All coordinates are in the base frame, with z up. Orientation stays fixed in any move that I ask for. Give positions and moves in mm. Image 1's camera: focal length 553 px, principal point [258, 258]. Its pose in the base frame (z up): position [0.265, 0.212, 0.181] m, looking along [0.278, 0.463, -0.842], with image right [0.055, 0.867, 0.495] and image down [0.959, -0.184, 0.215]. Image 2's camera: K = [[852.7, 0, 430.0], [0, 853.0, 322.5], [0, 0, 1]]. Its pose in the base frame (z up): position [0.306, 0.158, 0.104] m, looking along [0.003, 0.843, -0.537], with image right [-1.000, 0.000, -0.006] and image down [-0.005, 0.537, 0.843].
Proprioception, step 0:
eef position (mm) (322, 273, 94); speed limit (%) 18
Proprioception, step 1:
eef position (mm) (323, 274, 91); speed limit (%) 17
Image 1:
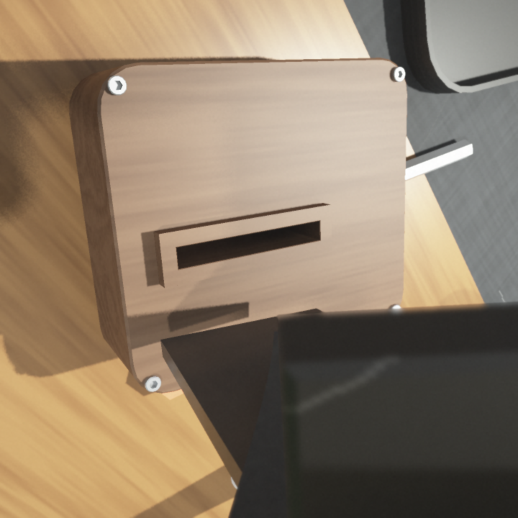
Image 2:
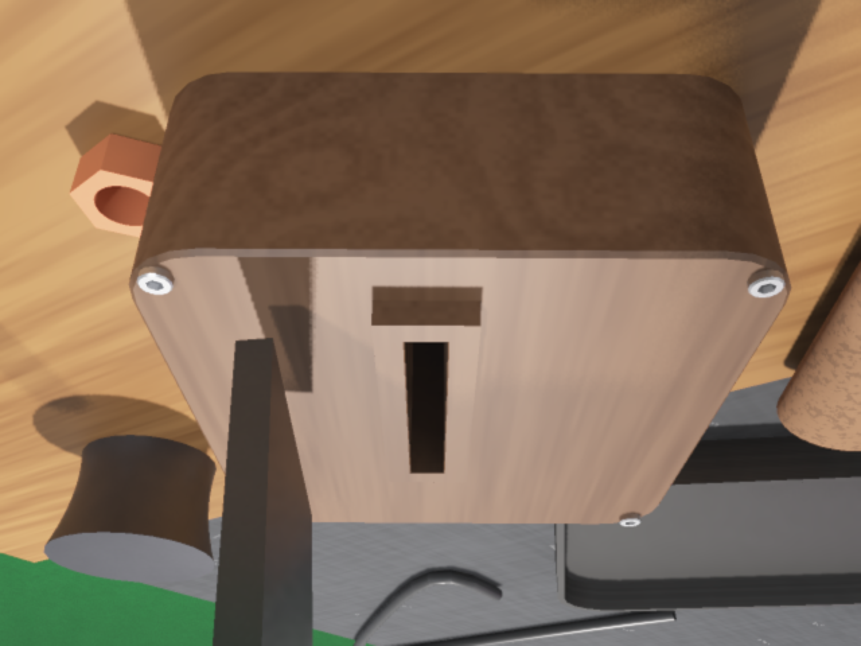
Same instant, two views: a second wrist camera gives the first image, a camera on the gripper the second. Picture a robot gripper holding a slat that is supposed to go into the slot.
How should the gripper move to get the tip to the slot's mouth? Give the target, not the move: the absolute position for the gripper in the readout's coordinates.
(300, 284, 82)

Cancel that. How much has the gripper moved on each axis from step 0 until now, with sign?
(1, 1, -3)

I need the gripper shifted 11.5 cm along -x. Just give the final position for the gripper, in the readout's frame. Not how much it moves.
(208, 274, 91)
